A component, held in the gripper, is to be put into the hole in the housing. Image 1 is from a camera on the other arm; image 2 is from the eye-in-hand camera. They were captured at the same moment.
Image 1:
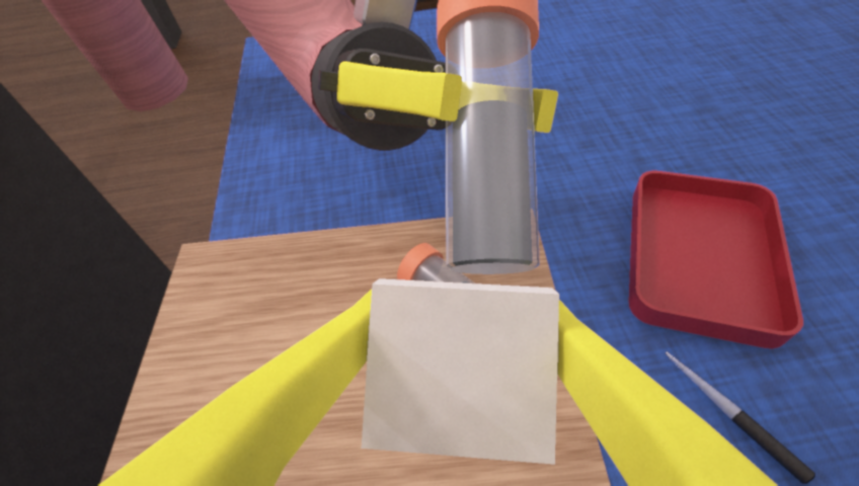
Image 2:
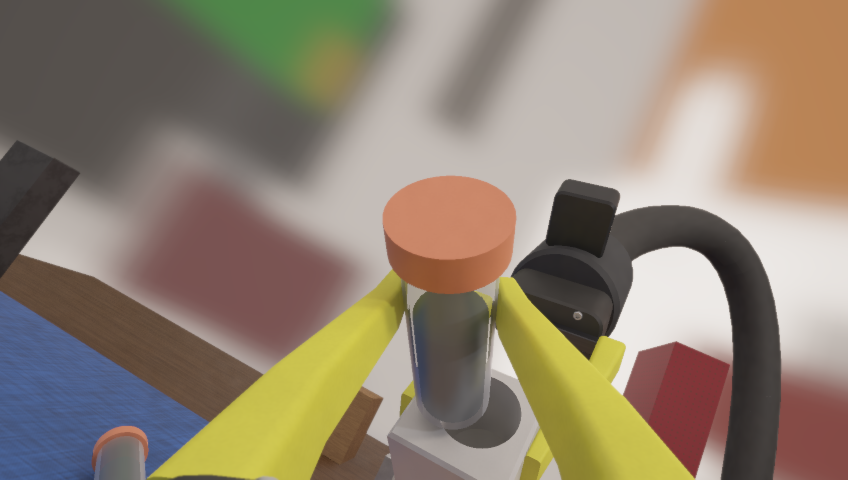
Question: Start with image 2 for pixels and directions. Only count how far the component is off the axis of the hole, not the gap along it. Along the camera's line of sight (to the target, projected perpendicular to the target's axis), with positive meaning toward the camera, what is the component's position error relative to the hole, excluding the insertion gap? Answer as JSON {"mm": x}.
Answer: {"mm": -2.3}
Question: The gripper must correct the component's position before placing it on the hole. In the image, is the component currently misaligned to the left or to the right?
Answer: To the left
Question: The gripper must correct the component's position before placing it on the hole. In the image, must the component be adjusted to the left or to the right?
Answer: To the right
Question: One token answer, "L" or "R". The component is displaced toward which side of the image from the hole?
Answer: L
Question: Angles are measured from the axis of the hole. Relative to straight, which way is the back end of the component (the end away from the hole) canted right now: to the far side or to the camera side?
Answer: Camera side
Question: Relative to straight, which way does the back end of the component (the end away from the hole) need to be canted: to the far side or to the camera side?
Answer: Far side
